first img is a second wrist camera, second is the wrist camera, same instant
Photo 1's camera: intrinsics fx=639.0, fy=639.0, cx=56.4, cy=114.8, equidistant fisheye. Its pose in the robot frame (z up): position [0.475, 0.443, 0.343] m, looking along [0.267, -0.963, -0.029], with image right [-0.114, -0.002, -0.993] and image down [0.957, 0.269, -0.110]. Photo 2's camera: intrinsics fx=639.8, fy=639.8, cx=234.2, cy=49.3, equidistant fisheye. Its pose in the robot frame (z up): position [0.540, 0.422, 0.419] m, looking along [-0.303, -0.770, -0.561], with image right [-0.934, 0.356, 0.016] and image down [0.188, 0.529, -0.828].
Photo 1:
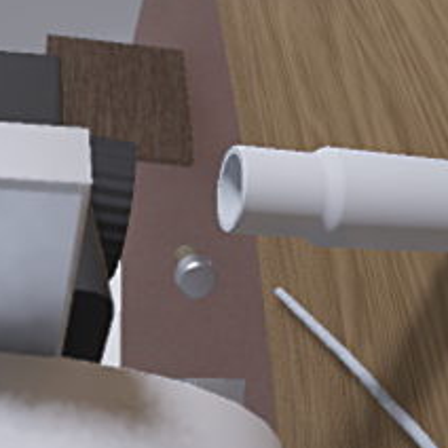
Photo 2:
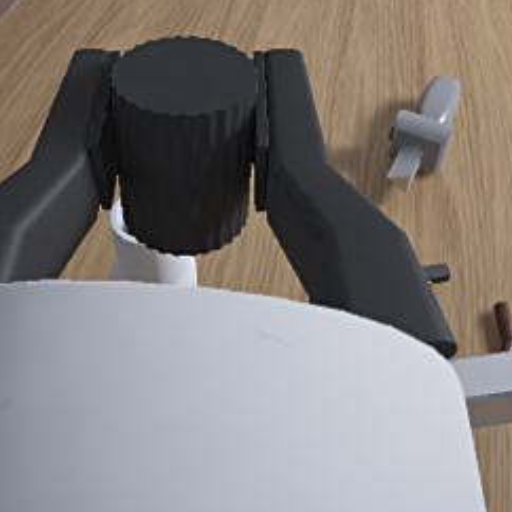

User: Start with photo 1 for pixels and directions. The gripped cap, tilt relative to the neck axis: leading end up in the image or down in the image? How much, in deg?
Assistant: 4° down
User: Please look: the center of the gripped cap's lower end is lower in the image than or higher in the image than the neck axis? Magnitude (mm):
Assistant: 6.2 mm lower
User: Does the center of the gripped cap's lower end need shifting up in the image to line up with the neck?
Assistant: yes
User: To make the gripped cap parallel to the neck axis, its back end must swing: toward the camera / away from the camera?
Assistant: toward
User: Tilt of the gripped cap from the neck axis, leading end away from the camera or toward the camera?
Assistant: toward
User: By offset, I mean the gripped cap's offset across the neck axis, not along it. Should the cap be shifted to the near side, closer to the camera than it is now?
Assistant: No
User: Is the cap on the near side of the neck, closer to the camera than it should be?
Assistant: Yes
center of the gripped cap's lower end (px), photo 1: (121, 211)
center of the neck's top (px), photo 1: (230, 188)
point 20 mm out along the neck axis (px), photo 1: (139, 180)
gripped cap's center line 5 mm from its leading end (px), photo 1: (93, 206)
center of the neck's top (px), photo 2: (147, 214)
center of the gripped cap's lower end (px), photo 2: (185, 209)
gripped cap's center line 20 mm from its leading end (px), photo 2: (184, 126)
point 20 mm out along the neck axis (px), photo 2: (140, 155)
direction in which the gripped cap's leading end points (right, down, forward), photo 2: [-0.04, 0.86, 0.50]
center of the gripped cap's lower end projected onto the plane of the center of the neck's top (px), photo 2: (189, 288)
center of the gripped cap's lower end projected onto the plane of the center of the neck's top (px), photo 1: (266, 224)
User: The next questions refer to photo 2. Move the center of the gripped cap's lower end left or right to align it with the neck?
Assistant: left
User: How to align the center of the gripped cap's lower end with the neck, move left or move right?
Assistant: left
